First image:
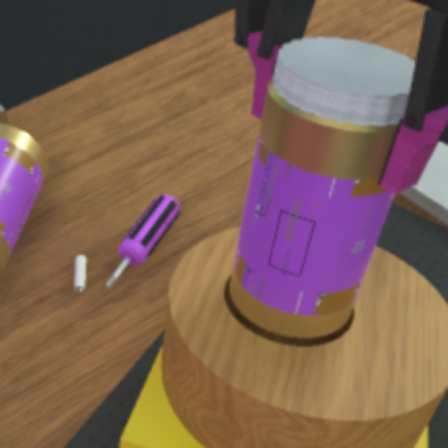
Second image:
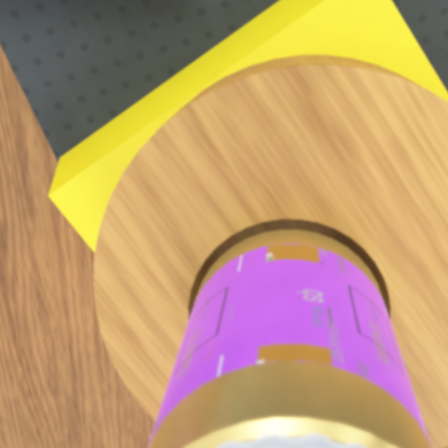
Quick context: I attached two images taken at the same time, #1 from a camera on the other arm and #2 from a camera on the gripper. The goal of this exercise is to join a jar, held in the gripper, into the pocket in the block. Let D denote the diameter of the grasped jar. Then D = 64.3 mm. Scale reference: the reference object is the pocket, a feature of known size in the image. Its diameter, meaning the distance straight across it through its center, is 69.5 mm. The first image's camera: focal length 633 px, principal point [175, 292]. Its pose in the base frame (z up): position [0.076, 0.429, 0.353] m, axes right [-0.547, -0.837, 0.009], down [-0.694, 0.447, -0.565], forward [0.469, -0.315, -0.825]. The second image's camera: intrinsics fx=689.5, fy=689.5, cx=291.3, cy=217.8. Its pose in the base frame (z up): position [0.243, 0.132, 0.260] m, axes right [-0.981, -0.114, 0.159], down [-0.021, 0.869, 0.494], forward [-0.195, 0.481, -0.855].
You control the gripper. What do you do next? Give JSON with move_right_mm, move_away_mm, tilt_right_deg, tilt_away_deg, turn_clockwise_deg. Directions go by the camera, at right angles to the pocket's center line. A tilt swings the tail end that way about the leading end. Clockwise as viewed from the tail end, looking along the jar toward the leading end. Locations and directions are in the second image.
{"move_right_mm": 0.0, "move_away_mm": 0.0, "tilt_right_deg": 0, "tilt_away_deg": 0, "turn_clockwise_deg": 0}

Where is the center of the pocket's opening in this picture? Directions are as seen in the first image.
[288, 299]

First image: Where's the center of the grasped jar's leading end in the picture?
[289, 297]

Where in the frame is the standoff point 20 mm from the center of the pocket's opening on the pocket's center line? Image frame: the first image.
[296, 270]

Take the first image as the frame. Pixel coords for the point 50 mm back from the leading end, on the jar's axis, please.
[311, 218]

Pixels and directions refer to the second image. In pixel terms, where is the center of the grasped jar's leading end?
[289, 317]

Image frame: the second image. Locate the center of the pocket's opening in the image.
[289, 315]

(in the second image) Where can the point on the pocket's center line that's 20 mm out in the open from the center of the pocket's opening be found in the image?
[289, 342]

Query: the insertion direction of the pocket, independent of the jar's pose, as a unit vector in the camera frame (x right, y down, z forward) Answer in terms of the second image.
[0.00, -0.29, 0.96]

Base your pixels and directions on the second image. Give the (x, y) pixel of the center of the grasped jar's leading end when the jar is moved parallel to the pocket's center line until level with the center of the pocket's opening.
[289, 315]

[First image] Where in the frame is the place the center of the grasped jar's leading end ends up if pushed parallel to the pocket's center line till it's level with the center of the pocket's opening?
[288, 299]

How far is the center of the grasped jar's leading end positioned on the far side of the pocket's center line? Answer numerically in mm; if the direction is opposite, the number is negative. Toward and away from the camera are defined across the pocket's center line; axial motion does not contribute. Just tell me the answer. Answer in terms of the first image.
0.0

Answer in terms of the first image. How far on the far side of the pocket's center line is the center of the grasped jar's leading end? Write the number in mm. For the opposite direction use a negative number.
0.0
